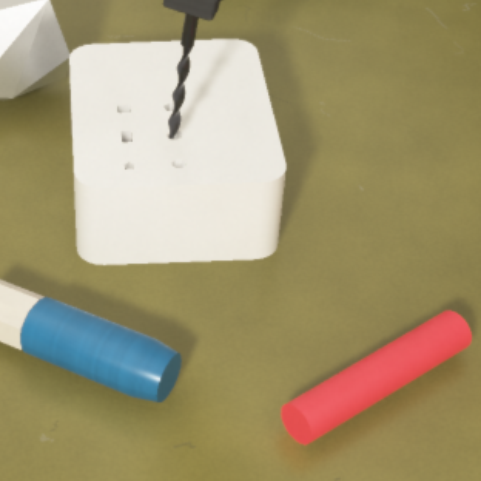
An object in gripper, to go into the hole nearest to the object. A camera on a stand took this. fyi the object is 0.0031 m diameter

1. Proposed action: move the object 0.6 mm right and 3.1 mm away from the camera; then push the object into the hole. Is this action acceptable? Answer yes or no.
No. Swing the object's top 6° left and 2° away from the camera, pivoting on its bottom. Then make that move, and guide it straight in.
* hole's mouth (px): (174, 134)
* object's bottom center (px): (171, 135)
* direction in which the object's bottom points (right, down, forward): [-0.07, 0.71, 0.70]
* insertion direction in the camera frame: [0.03, 0.75, 0.67]
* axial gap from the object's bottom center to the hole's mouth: 1.9 mm
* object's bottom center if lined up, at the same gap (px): (174, 128)
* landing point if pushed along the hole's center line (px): (171, 142)
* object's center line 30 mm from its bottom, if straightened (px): (175, 27)
